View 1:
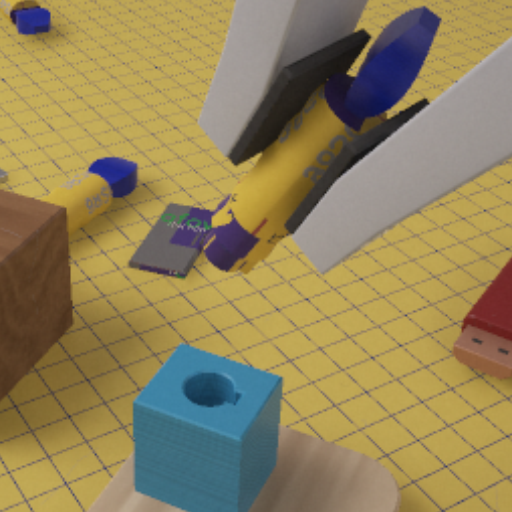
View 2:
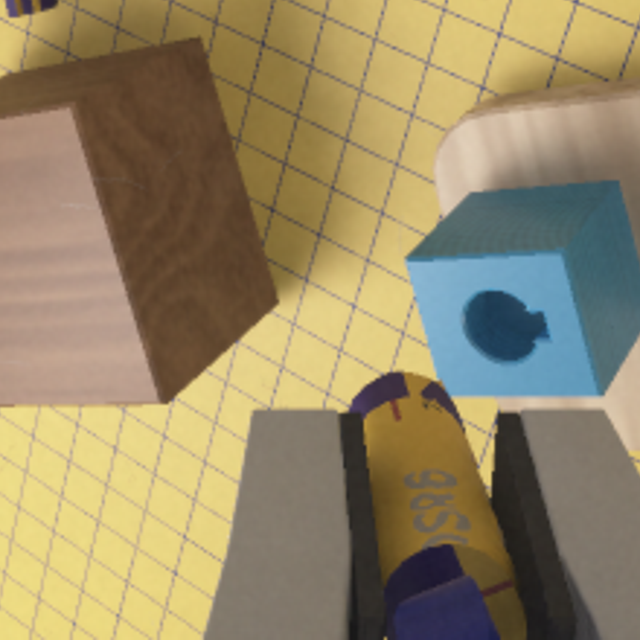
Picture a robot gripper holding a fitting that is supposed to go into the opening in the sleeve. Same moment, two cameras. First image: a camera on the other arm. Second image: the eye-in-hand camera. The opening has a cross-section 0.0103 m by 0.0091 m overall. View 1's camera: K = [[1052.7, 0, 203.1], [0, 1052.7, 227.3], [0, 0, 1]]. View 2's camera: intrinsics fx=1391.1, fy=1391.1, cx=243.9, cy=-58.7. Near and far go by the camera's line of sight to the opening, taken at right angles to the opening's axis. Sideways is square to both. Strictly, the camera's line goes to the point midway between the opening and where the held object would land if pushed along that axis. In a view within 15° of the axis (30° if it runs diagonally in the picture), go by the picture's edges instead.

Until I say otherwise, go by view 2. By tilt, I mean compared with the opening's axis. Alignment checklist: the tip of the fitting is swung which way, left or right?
left
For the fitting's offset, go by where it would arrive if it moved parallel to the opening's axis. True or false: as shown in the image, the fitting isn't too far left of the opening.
False
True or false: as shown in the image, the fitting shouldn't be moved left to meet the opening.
True
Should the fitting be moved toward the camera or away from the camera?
away from the camera
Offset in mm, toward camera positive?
2.5 mm
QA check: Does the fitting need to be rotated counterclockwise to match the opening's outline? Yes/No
No
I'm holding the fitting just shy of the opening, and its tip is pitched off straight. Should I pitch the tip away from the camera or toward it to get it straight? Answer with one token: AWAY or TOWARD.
TOWARD
